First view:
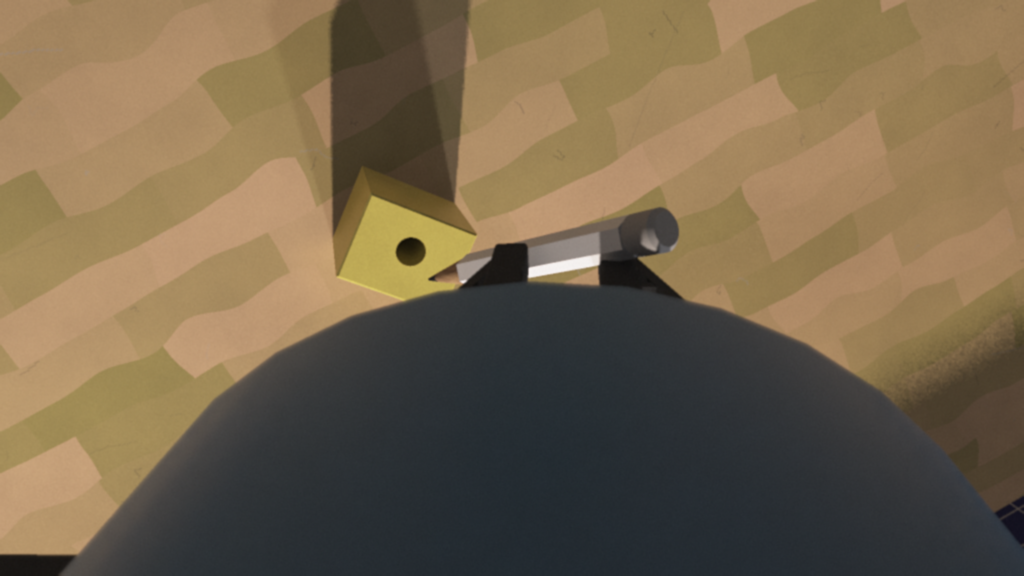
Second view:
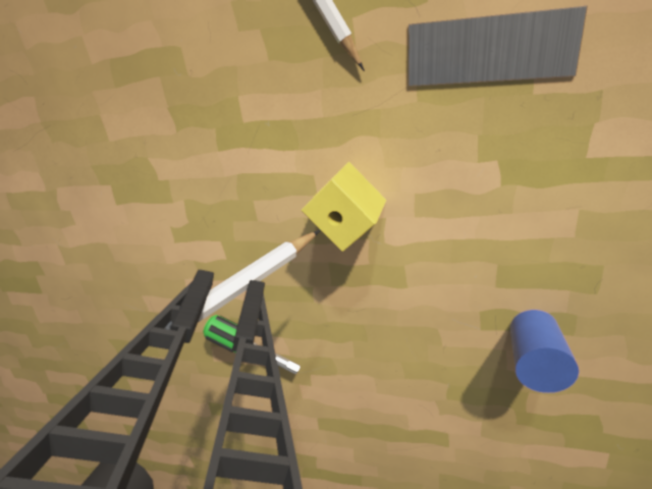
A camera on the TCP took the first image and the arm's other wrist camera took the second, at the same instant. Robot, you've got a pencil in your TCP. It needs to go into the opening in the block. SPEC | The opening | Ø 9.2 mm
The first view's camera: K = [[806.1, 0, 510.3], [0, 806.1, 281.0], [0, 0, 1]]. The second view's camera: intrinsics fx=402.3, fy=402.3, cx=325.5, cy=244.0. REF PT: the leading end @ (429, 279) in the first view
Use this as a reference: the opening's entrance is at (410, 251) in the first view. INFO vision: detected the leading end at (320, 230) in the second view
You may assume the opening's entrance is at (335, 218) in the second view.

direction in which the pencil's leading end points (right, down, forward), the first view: [-0.59, 0.10, 0.80]
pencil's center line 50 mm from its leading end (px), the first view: (540, 255)
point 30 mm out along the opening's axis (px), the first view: (423, 283)
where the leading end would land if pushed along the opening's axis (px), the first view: (419, 255)
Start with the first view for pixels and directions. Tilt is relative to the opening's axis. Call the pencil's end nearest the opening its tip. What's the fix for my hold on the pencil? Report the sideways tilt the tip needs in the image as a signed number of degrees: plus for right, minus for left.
30°
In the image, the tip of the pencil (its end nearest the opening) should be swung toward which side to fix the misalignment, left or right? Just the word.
right
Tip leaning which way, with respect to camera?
Away from the camera.
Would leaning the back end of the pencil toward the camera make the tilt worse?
Yes
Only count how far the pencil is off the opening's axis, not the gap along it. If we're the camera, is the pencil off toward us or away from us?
away from us
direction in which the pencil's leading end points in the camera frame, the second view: [0.70, -0.48, 0.52]
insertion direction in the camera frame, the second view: [0.27, -0.41, 0.87]
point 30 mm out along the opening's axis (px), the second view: (320, 238)
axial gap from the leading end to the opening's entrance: 23 mm
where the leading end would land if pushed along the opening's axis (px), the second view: (331, 214)
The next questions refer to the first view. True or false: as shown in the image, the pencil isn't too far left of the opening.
True
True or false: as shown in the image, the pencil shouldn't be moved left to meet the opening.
False
